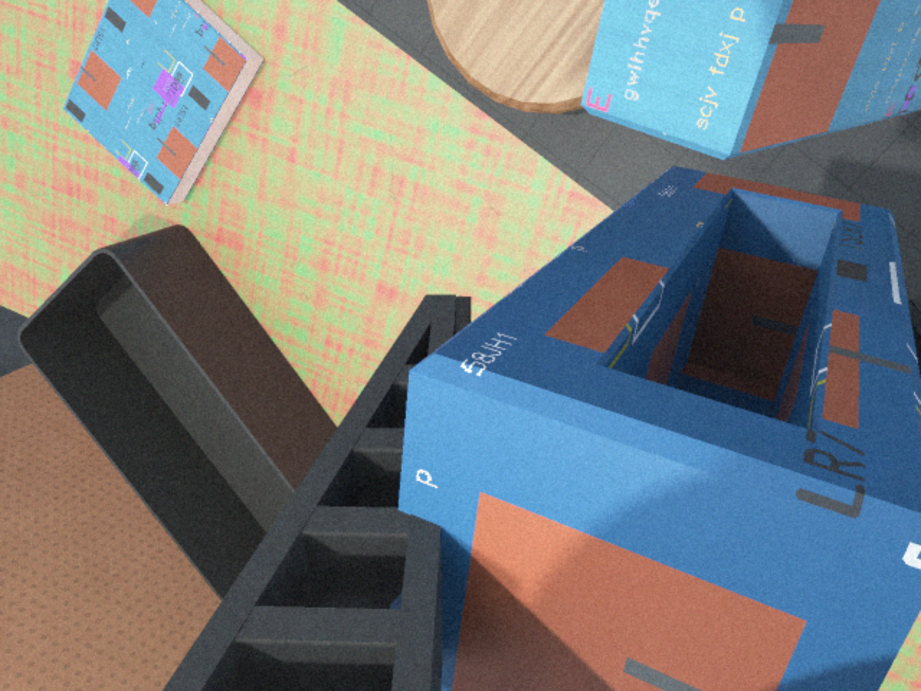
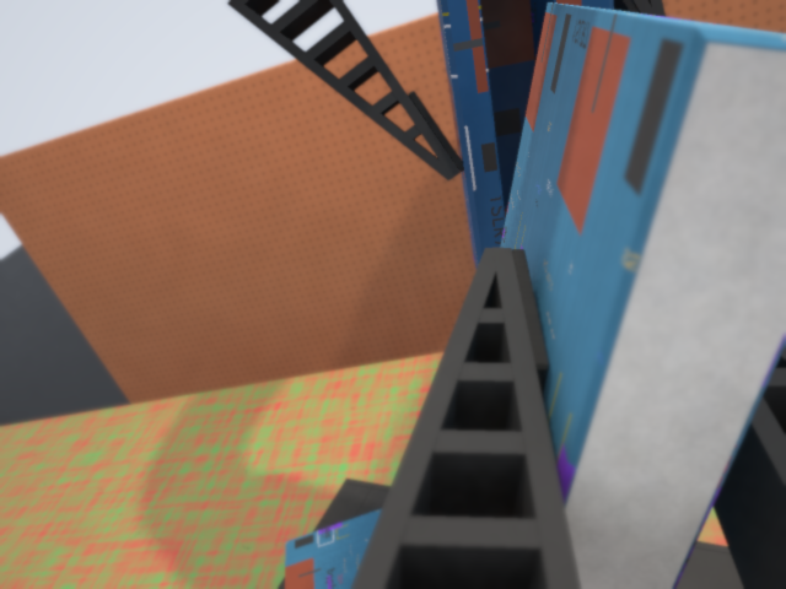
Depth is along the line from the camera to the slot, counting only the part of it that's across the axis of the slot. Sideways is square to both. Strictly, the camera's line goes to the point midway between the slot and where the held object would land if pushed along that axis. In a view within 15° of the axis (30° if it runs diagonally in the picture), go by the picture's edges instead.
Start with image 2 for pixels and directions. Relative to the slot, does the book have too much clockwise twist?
Yes.

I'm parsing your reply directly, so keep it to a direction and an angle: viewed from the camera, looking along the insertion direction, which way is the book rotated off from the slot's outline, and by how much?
clockwise 17°

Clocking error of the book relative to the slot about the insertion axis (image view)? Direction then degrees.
CW 17 deg

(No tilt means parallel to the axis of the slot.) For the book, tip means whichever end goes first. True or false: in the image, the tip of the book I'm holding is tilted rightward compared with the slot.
True

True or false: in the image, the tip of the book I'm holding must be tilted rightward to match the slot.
False

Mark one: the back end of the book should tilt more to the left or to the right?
right

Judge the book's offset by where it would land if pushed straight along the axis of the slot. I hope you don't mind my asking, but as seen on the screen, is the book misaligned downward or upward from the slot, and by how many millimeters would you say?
Downward, 10.7 mm

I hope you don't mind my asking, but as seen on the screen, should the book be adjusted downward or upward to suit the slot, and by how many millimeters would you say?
Upward, 10.7 mm

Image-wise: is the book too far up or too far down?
Too far down

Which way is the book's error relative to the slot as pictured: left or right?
Right

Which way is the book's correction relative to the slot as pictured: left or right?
Left

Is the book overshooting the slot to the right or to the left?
right

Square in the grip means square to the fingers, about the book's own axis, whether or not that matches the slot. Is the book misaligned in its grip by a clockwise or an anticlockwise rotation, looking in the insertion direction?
Clockwise

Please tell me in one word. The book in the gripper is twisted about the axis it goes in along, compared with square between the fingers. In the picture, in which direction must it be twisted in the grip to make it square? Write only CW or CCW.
CCW
